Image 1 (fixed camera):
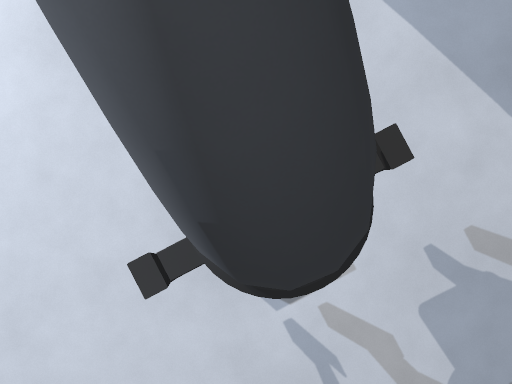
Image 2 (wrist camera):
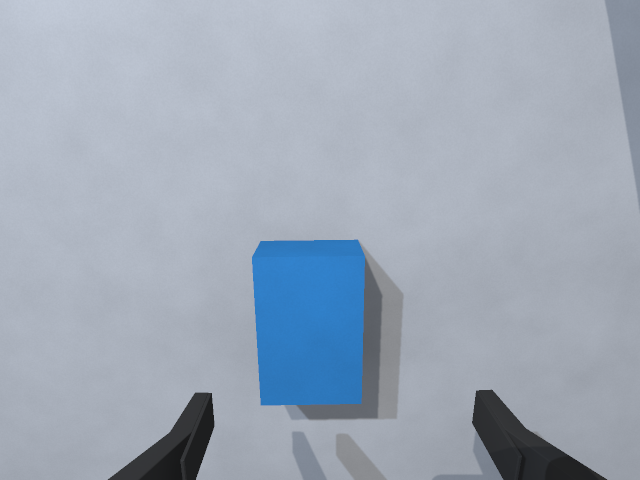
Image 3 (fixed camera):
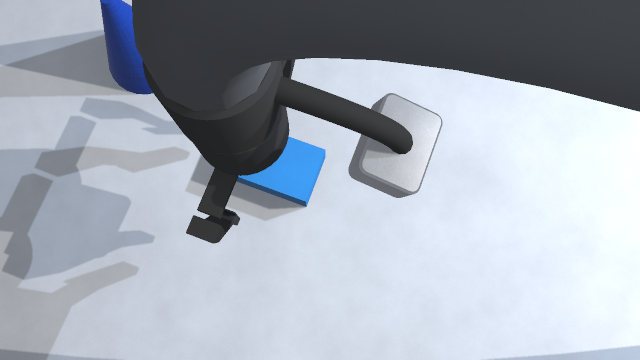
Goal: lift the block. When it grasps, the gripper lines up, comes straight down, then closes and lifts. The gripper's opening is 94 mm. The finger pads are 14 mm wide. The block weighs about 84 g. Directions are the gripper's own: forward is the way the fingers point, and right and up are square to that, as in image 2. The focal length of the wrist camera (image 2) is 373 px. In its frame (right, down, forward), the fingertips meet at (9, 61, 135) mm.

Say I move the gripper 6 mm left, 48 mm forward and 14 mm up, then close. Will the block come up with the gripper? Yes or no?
Yes
